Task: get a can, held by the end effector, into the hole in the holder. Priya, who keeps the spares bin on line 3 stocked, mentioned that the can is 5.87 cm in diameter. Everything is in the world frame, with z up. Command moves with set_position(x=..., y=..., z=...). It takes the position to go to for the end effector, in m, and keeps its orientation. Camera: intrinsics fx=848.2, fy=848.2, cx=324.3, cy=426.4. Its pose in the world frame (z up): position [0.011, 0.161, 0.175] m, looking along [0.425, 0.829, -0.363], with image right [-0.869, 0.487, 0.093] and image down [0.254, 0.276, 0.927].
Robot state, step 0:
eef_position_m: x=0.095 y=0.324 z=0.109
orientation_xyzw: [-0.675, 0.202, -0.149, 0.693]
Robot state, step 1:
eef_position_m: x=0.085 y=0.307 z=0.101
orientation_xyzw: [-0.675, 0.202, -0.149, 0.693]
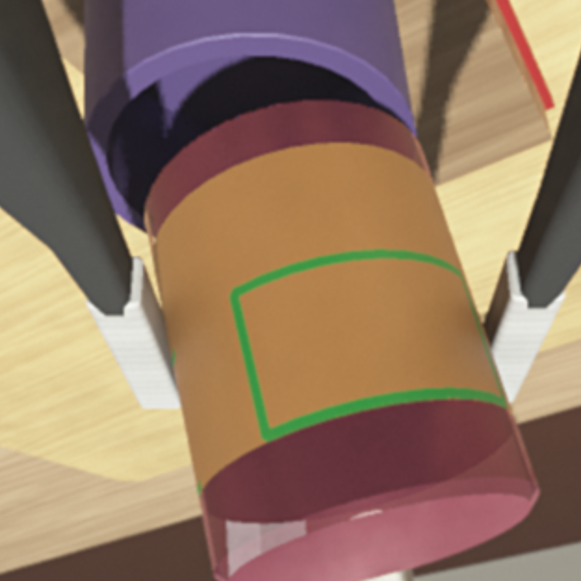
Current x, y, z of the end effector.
x=0.085 y=0.307 z=0.101
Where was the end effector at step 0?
x=0.095 y=0.324 z=0.109
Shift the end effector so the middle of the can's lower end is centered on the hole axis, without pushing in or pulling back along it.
set_position(x=0.090, y=0.304, z=0.101)
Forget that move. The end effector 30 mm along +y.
set_position(x=0.085, y=0.337, z=0.101)
